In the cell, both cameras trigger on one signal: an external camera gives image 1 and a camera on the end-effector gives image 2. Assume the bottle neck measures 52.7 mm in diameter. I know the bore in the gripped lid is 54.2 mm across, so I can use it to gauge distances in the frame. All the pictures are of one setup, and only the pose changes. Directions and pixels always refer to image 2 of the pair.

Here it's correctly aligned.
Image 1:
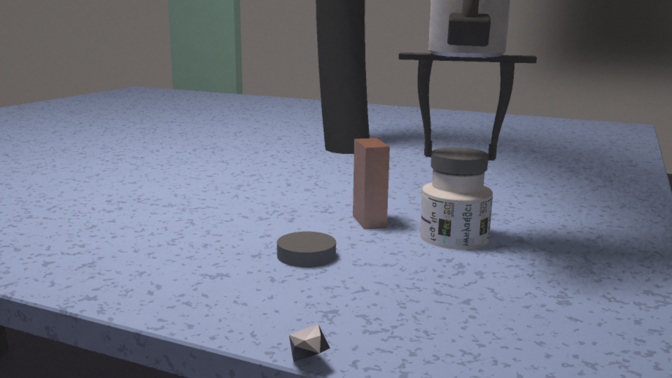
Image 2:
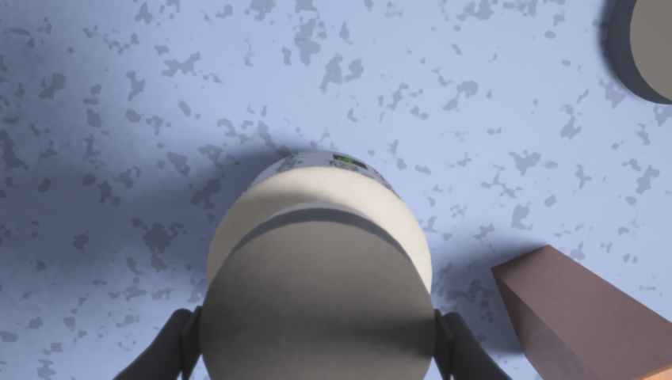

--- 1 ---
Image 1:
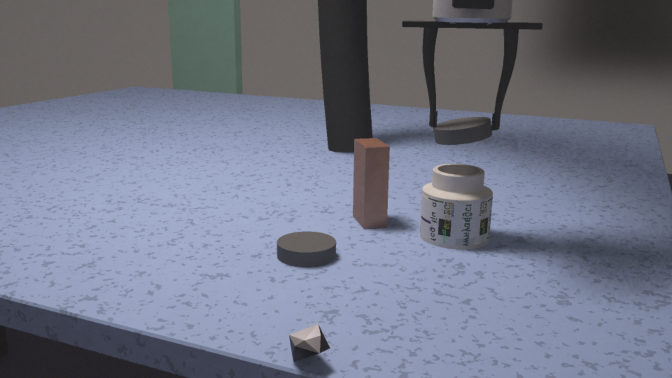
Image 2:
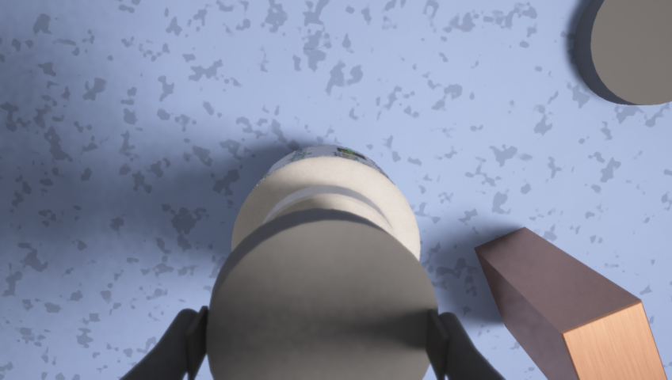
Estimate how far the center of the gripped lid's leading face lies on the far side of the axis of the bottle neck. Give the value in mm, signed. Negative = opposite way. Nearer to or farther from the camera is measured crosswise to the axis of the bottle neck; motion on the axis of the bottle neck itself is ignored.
0

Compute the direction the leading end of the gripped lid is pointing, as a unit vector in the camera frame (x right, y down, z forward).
[-0.21, -0.17, 0.96]

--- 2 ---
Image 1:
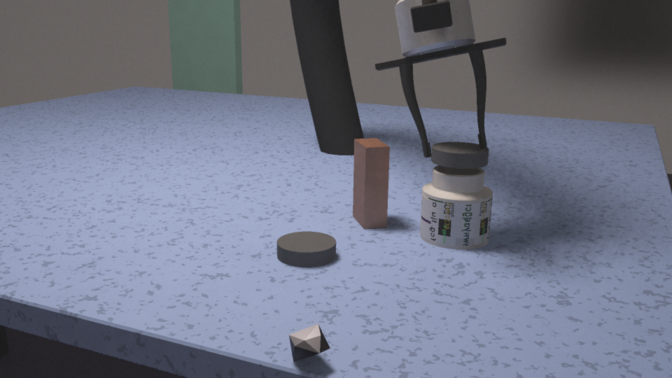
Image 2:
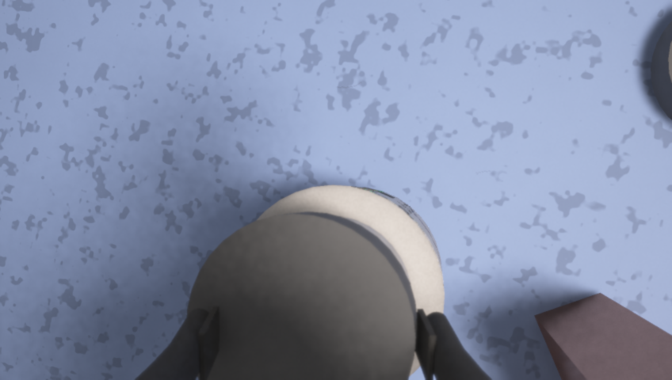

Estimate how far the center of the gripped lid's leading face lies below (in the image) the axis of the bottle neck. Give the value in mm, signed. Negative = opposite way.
0

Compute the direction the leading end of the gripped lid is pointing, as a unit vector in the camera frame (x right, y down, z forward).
[0.20, -0.01, 0.98]

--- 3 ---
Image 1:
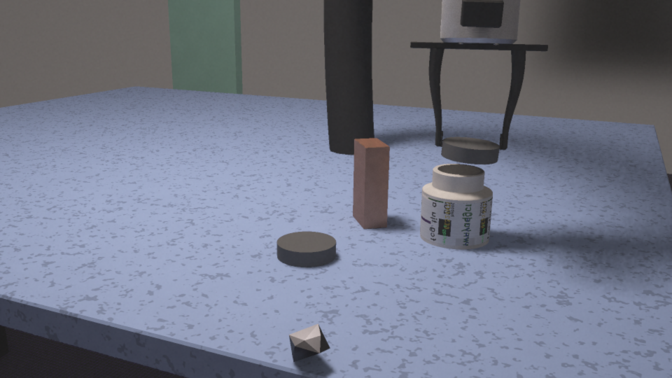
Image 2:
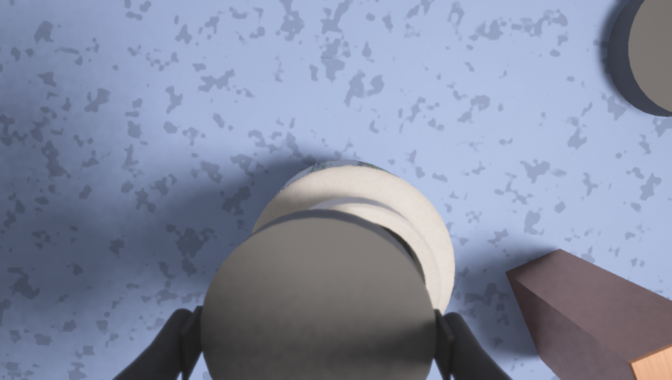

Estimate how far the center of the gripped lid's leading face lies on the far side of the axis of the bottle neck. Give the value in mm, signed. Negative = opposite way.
1

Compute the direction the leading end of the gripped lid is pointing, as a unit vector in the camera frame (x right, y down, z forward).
[0.04, -0.12, 0.99]
